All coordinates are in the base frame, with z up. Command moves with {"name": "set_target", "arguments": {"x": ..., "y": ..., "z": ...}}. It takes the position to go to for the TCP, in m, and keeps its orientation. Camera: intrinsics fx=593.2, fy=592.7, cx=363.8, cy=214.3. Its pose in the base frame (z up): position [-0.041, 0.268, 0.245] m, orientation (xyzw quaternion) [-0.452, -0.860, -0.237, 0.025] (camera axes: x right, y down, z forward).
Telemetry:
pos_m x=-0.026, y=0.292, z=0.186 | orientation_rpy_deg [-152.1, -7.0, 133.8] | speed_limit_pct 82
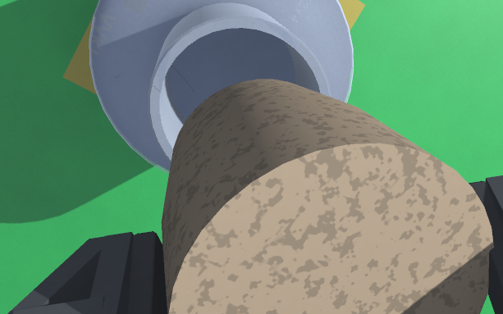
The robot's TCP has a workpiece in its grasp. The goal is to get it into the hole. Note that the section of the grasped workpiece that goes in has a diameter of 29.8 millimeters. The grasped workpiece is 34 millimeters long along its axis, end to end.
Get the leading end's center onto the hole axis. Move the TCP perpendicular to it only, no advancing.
{"name": "set_target", "arguments": {"x": -0.026, "y": 0.292, "z": 0.186}}

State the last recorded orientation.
[-152.1, -7.0, 133.8]

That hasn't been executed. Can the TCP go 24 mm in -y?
{"name": "set_target", "arguments": {"x": -0.026, "y": 0.268, "z": 0.186}}
